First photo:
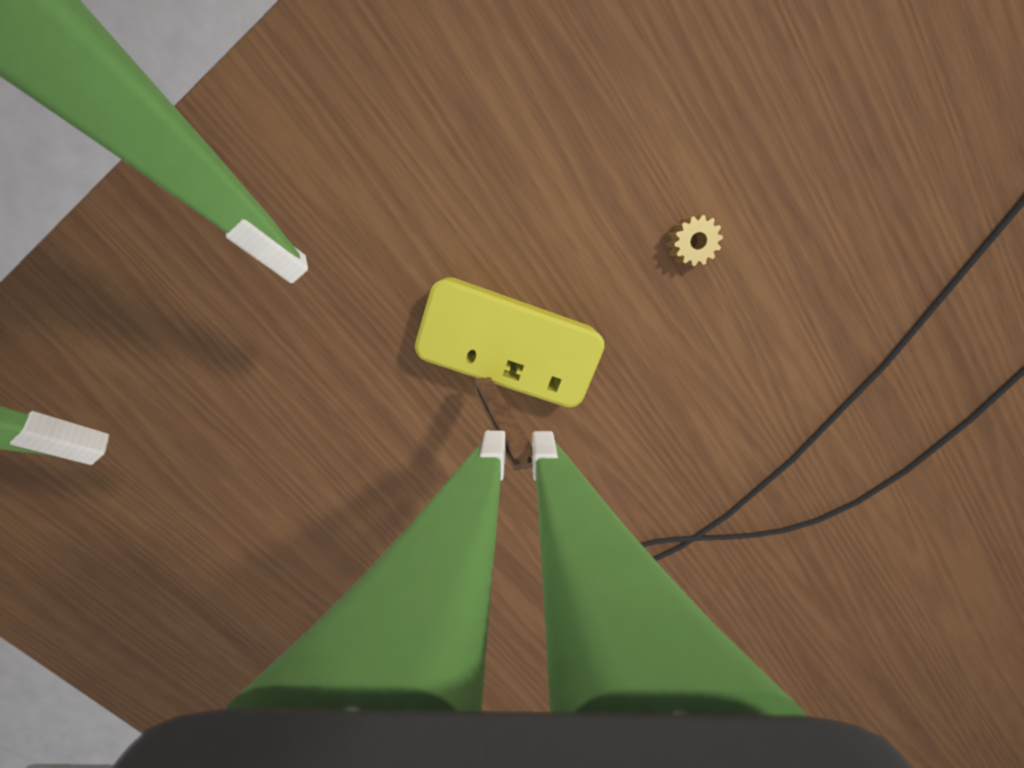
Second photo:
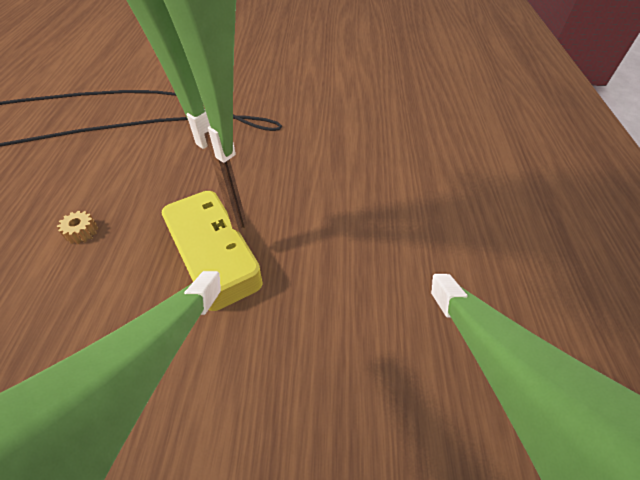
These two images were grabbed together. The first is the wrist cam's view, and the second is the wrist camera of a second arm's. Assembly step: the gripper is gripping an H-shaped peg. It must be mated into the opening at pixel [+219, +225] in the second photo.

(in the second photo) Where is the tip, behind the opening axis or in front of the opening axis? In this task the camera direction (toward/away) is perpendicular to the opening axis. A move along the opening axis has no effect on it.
In front
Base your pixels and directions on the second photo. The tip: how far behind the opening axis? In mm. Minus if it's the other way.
-9.4
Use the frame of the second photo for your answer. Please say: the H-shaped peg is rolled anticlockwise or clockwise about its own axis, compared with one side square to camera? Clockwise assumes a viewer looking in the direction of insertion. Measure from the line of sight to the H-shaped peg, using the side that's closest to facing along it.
Anticlockwise
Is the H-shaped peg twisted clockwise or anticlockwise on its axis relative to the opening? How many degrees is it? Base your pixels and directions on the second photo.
Anticlockwise, 19°
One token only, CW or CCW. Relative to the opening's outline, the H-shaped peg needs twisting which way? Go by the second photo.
CW
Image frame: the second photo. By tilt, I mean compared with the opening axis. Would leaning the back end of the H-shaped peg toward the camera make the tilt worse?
No
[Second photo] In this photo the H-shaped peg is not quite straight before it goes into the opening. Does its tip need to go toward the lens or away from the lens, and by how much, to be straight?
Away from the lens, 17°
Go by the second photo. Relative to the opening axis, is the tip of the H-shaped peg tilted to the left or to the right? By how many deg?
Right, 2°
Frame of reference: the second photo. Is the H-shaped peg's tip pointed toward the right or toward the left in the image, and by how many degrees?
Toward the right, 2°
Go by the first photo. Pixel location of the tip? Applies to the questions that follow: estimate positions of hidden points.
(483, 384)
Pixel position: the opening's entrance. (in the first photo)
(513, 370)
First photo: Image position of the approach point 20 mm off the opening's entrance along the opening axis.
(513, 382)
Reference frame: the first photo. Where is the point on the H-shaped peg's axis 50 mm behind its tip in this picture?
(510, 434)
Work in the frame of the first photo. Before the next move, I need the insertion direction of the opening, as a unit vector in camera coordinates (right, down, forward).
[-0.03, -0.30, 0.95]
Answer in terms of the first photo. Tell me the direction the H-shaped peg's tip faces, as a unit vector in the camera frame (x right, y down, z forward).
[-0.28, -0.40, 0.87]
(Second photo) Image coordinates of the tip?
(240, 227)
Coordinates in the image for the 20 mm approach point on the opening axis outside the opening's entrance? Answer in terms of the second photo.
(213, 205)
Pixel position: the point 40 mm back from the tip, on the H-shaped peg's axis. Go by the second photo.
(225, 175)
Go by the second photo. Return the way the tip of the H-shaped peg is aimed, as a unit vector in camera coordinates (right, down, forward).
[0.10, 0.81, 0.58]
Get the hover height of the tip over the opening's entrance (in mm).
2.6 mm
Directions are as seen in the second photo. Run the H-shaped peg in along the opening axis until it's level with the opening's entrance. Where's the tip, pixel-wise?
(240, 230)
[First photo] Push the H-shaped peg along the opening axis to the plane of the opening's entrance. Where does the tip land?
(483, 383)
